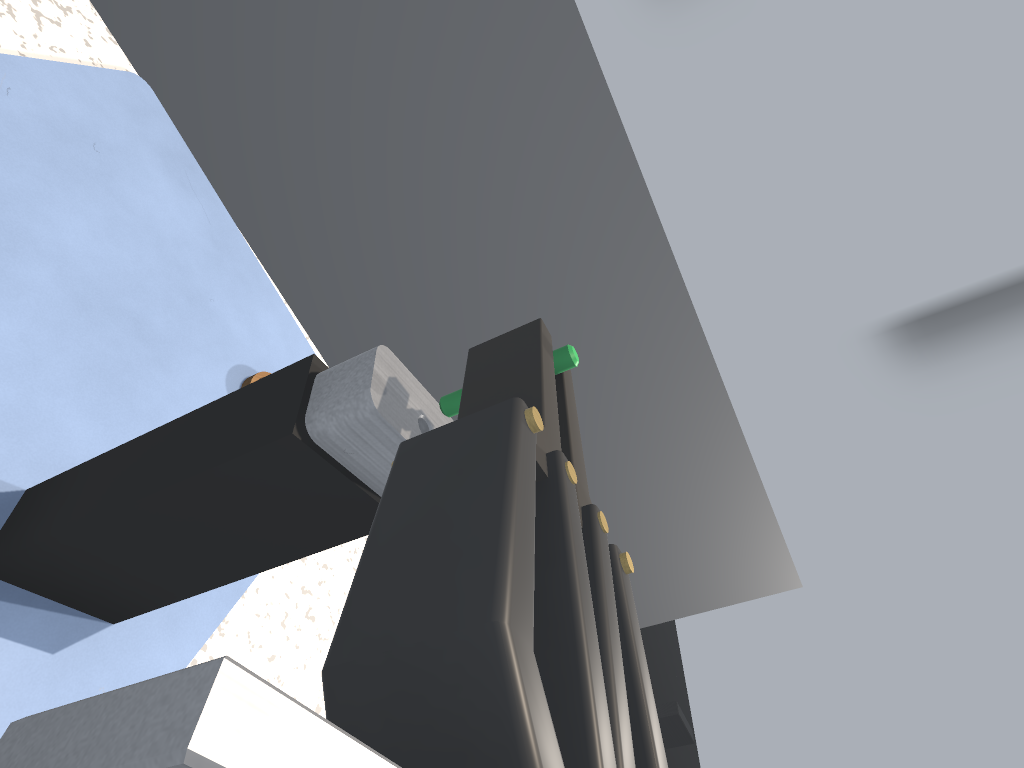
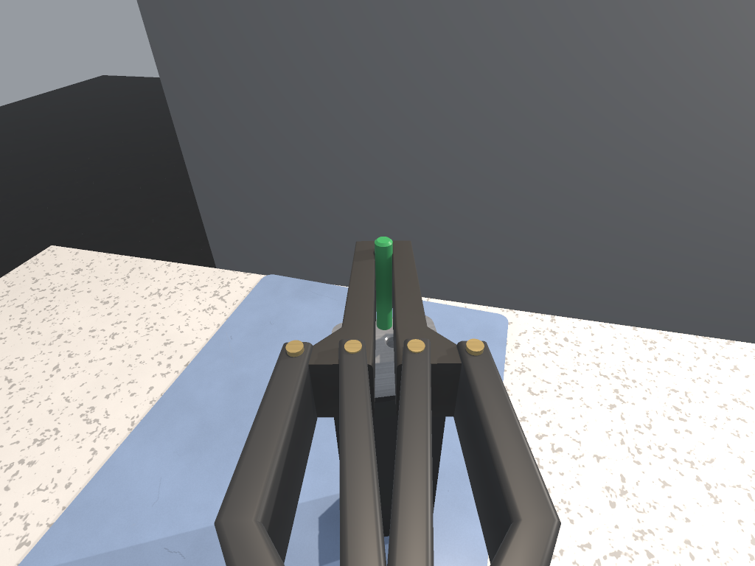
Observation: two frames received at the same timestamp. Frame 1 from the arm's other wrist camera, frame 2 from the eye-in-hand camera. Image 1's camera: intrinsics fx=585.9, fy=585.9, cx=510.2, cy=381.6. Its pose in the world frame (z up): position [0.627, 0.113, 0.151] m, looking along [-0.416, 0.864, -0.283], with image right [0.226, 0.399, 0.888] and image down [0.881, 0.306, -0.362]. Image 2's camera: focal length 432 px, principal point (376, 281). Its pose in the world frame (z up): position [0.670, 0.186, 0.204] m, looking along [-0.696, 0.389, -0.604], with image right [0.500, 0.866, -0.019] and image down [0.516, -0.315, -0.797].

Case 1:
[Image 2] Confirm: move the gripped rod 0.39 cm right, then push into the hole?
Yes. It's already straight, so go ahead.
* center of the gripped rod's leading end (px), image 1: (443, 408)
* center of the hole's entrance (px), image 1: (425, 427)
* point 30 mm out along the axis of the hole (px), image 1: (518, 390)
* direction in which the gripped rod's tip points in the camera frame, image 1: [-0.89, 0.36, 0.28]
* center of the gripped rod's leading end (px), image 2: (384, 326)
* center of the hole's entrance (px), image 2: (393, 341)
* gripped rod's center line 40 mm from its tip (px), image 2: (383, 241)
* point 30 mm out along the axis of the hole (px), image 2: (394, 283)
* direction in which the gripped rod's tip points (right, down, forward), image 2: [0.02, 0.80, 0.60]
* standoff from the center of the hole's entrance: 0.83 cm
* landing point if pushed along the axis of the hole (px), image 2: (384, 341)
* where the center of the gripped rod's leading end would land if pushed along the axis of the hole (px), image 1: (418, 418)
